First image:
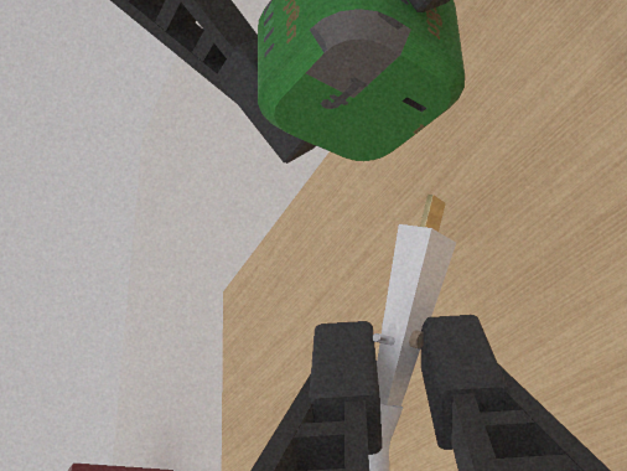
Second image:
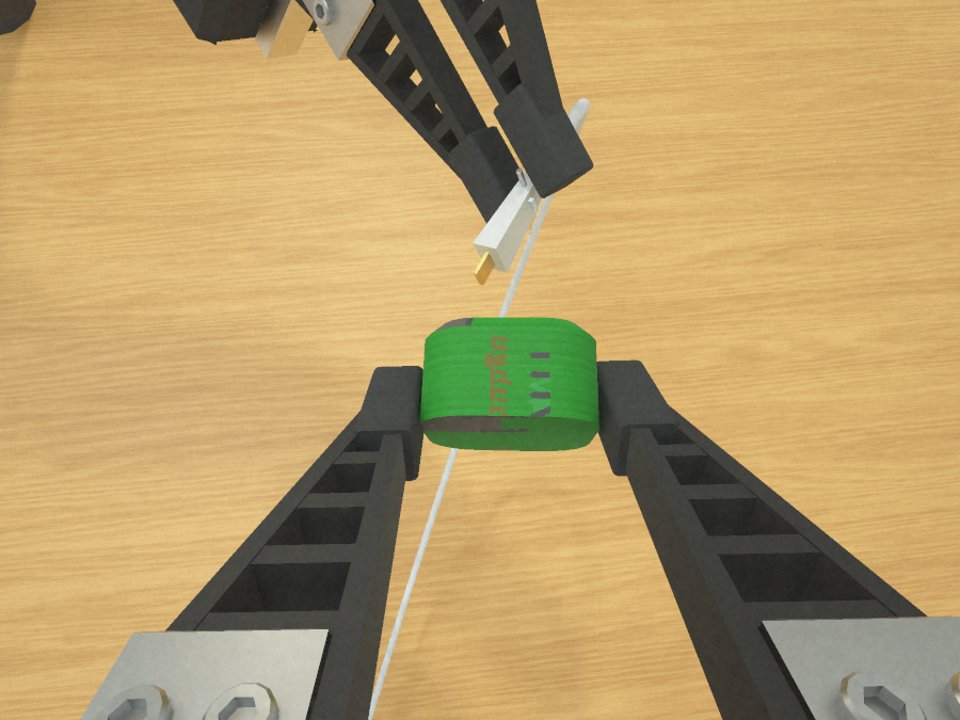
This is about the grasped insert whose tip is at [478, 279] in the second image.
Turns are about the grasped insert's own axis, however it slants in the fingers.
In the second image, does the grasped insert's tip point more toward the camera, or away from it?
toward
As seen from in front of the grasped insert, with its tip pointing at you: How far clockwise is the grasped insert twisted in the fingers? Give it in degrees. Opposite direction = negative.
35.0
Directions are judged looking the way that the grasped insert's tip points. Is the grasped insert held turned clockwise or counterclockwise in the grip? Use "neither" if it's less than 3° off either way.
counterclockwise
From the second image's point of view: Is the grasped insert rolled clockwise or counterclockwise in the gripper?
clockwise
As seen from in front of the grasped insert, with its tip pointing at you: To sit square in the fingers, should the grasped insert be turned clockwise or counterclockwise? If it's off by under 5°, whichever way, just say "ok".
counterclockwise
